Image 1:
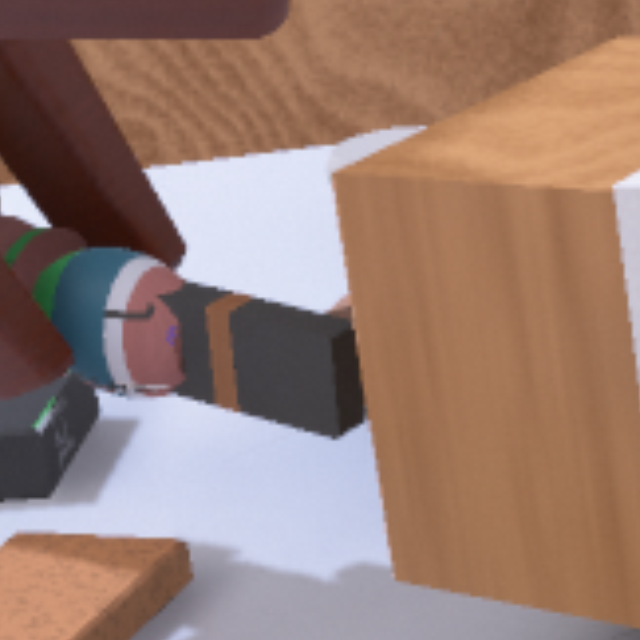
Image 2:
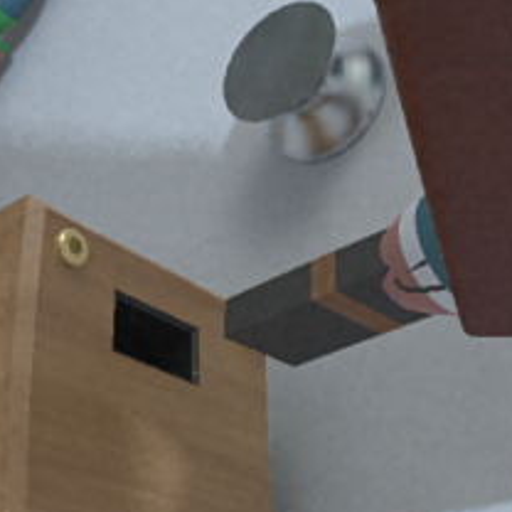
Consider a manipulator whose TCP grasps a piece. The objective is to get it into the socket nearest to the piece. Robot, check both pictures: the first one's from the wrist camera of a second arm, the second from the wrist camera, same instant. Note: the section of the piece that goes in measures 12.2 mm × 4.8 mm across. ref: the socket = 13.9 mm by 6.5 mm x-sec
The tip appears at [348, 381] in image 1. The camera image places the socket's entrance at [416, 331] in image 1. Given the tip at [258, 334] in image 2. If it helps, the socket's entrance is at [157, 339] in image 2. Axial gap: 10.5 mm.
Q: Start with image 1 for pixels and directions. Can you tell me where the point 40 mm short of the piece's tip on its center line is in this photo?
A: [80, 311]
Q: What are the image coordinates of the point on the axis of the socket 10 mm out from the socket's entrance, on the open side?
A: [341, 323]
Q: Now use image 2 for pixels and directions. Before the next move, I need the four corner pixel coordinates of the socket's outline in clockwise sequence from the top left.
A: [118, 295], [195, 331], [195, 380], [116, 347]
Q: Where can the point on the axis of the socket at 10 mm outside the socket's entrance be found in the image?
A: [219, 316]
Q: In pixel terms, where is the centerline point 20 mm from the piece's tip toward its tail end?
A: [387, 282]
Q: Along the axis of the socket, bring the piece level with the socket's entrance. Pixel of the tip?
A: [194, 357]
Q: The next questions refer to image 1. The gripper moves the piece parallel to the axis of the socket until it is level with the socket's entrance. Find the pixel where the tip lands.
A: [426, 391]
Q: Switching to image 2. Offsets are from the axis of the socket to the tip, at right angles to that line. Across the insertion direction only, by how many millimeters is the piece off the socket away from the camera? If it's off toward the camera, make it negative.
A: +5.7 mm
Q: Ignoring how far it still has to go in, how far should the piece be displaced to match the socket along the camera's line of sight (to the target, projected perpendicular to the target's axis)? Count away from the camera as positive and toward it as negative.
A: -5.7 mm
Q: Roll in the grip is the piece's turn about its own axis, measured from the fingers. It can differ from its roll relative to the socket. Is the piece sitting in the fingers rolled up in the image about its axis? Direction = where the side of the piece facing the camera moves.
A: No
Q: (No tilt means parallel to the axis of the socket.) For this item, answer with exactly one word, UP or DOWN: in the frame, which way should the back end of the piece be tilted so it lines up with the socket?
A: DOWN
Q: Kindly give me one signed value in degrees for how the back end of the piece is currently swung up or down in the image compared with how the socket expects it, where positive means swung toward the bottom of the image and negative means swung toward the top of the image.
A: -3°
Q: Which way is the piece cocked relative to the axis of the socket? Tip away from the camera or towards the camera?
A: Away
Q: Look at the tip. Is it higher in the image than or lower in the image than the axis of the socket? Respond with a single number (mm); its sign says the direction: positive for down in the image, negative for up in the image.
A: 3.7
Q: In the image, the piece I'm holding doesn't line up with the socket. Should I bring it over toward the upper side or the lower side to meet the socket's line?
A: upper
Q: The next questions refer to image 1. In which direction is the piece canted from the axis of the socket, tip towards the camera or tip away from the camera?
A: Away
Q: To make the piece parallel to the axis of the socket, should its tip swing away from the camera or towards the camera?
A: Towards
